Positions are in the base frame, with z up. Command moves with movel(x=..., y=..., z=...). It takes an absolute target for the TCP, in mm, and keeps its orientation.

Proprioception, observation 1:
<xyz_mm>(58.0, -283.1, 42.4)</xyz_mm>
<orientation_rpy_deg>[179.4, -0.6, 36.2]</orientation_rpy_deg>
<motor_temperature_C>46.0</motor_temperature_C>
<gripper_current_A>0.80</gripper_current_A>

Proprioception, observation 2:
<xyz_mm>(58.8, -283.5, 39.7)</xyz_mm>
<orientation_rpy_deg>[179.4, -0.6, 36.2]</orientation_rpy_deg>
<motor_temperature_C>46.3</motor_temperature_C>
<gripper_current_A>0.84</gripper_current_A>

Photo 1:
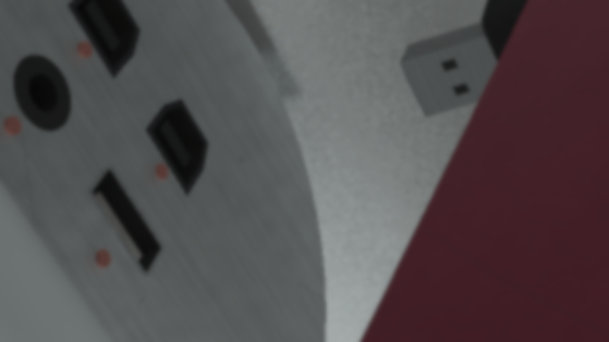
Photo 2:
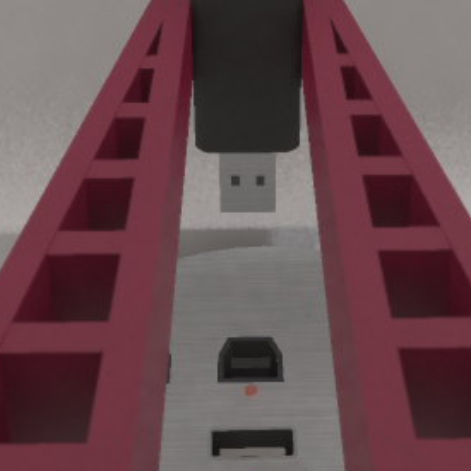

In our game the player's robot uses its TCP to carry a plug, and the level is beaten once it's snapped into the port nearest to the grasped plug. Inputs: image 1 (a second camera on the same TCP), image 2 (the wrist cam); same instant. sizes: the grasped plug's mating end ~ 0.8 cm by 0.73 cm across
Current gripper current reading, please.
0.84 A

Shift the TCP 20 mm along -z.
movel(x=58.8, y=-283.5, z=19.7)

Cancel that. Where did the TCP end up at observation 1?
(58.0, -283.1, 42.4)
